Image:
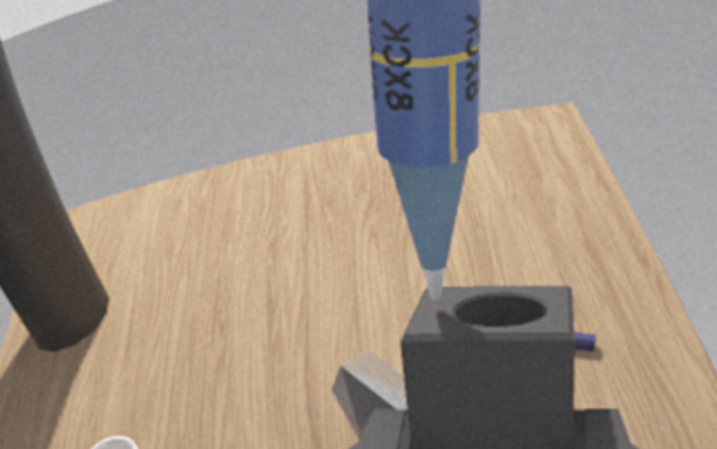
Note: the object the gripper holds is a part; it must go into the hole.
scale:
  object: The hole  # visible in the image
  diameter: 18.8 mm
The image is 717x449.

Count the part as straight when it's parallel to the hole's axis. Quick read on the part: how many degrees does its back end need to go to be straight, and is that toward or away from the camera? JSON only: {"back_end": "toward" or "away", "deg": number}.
{"back_end": "away", "deg": 18.7}

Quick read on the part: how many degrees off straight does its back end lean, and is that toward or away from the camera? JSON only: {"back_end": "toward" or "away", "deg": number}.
{"back_end": "toward", "deg": 18.7}

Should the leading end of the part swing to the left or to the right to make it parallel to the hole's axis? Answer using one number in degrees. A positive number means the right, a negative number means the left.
+1.4

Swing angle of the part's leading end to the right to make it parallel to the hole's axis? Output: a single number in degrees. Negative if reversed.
+1.4
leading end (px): (435, 297)
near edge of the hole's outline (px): (503, 325)
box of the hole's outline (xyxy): [455, 293, 546, 325]
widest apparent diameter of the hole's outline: 92 px
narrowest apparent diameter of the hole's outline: 33 px
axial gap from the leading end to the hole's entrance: 3 mm
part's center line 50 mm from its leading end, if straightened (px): (422, 50)
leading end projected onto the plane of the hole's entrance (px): (436, 309)
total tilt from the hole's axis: 18.7°
